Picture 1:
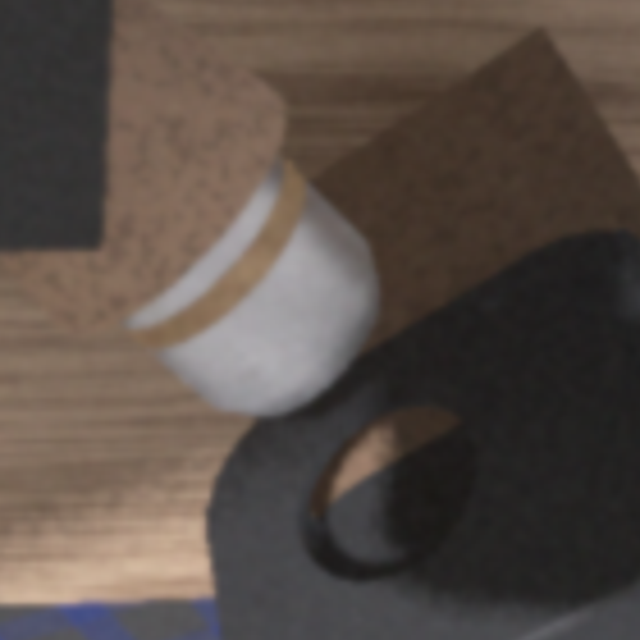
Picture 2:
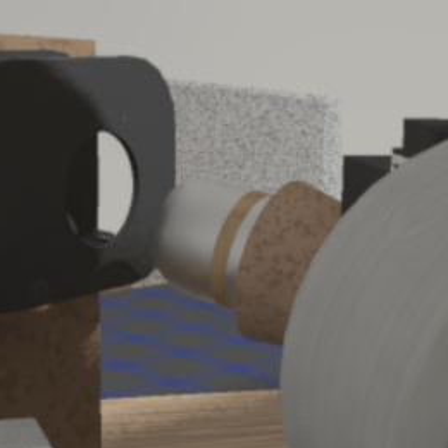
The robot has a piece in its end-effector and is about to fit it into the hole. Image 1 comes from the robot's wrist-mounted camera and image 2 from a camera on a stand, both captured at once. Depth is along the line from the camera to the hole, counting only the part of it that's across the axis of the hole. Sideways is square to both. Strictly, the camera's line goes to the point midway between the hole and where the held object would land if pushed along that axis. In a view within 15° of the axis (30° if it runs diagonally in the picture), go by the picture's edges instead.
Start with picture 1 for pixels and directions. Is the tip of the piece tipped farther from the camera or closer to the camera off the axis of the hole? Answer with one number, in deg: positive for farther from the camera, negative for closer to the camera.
-13
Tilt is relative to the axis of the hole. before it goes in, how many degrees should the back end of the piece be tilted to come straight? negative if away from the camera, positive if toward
+13°
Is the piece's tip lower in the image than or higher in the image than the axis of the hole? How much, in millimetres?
Higher, 6.3 mm
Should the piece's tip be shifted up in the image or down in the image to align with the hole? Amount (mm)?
Down, 6.3 mm
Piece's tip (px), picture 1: [306, 340]
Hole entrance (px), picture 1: [384, 488]
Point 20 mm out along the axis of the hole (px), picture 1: [303, 412]
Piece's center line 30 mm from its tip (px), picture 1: [130, 175]
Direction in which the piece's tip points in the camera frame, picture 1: [0.73, 0.62, 0.29]
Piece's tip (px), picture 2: [179, 227]
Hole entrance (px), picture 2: [103, 190]
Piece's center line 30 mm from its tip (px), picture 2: [299, 269]
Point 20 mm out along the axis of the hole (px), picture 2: [174, 199]
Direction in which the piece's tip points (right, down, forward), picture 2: [-0.89, -0.34, 0.30]
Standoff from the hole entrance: 25.0 mm
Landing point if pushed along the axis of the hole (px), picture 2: [90, 214]
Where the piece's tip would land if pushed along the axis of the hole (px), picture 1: [406, 441]
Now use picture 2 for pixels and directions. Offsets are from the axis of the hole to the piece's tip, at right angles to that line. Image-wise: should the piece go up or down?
Up
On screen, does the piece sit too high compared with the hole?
No
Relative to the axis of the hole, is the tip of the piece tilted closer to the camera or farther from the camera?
Closer
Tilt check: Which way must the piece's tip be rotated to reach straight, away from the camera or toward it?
The tip must be rotated 8° away from the camera.
